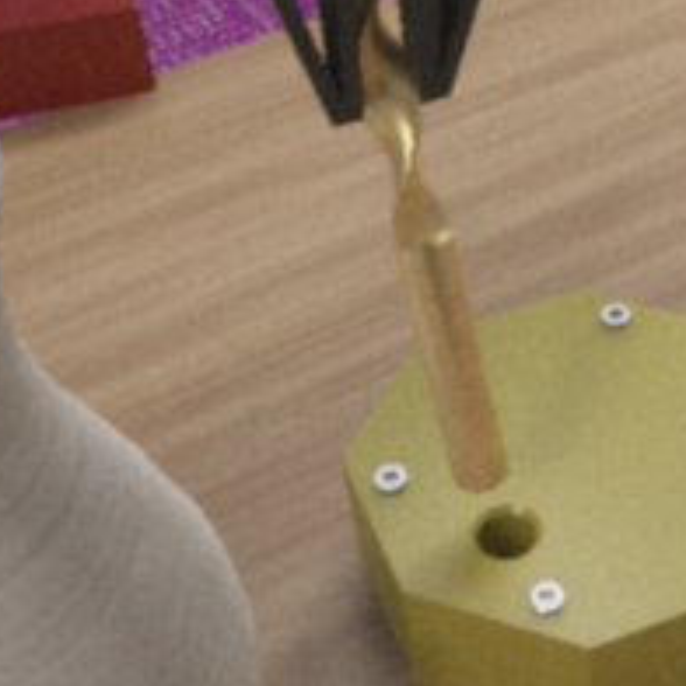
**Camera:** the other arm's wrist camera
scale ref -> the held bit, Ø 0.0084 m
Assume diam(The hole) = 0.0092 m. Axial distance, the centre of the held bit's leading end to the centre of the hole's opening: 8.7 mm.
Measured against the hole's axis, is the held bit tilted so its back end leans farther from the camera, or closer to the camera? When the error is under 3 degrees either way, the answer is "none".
farther
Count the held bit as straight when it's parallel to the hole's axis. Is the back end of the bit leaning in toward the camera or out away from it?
away
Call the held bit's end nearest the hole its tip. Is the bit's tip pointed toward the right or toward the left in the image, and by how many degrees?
Toward the right, 8°
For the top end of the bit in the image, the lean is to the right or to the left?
left
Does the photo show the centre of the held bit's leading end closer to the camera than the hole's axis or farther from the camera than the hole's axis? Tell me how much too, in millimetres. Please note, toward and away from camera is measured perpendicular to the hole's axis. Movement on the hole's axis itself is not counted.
farther, 2.9 mm
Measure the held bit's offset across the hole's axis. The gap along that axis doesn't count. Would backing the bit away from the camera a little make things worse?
Yes
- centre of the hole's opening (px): (506, 532)
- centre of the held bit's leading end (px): (483, 480)
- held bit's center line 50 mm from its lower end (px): (403, 160)
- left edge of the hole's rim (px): (476, 534)
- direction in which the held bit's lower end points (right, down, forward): [0.17, 0.87, 0.45]
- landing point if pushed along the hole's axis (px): (487, 519)
